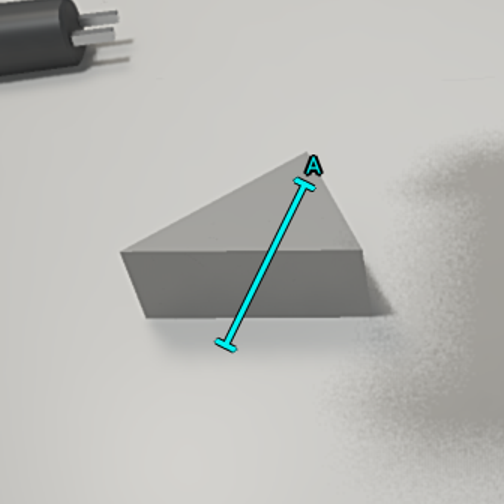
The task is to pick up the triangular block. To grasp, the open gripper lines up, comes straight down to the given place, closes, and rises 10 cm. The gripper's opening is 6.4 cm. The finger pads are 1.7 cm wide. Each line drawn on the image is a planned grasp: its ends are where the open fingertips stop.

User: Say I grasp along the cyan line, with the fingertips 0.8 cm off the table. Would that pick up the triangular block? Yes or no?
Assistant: Yes
